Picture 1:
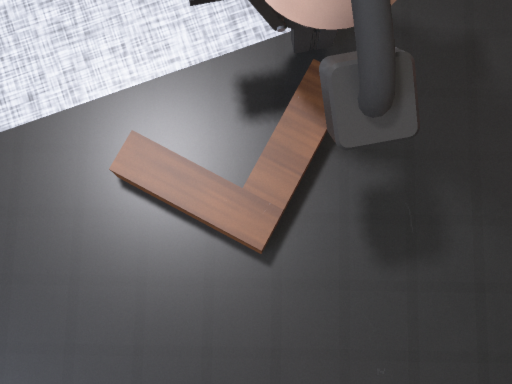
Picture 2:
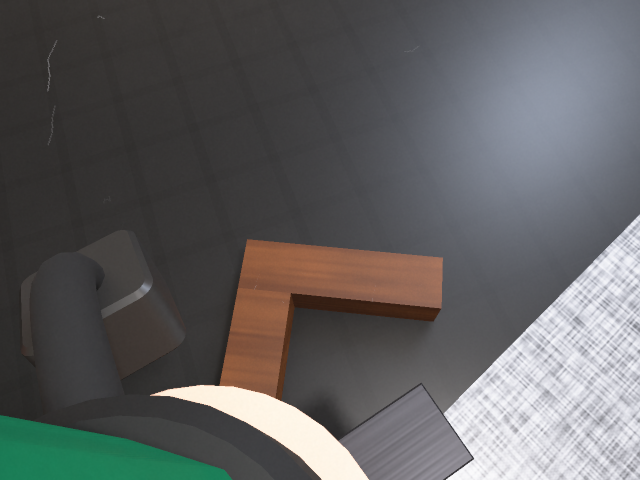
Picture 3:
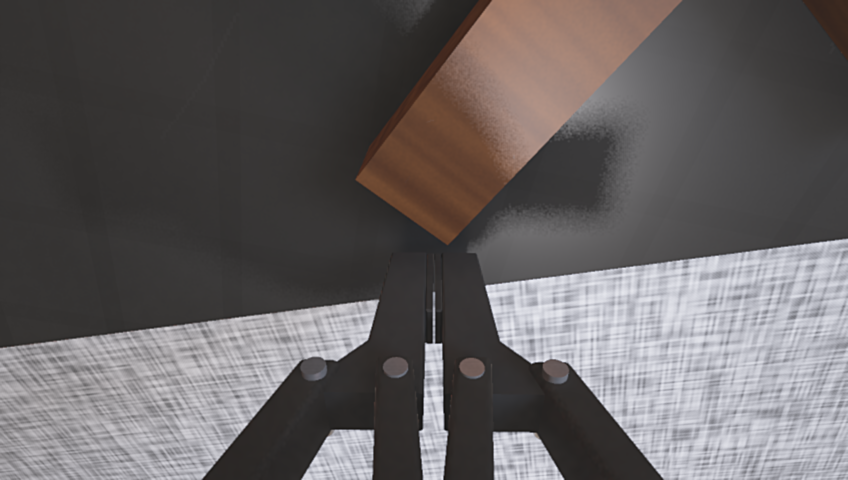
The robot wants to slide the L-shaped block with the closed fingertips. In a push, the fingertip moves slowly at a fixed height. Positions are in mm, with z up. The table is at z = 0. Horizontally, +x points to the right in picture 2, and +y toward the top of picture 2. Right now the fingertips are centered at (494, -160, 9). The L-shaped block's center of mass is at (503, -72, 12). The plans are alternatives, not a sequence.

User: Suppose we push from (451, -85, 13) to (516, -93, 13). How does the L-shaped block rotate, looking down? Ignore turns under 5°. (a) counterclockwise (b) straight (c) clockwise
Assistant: a

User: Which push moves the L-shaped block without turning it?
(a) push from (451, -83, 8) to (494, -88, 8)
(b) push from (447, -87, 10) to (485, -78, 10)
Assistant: (b)

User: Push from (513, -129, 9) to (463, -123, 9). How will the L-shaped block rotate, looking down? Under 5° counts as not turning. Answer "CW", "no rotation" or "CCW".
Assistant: CW

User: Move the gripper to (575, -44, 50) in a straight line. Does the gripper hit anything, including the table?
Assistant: No

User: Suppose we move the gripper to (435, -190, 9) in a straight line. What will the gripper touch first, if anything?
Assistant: Nothing

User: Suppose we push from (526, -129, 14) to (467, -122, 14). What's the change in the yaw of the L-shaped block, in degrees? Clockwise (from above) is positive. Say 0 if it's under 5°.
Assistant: 23

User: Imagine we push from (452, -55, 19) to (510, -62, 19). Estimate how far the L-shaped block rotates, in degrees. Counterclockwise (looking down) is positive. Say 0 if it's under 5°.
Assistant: -32

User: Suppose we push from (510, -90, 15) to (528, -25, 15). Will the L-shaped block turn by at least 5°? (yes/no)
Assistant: yes

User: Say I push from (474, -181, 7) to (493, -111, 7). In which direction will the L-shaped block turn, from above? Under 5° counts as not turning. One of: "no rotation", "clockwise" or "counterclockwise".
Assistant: no rotation
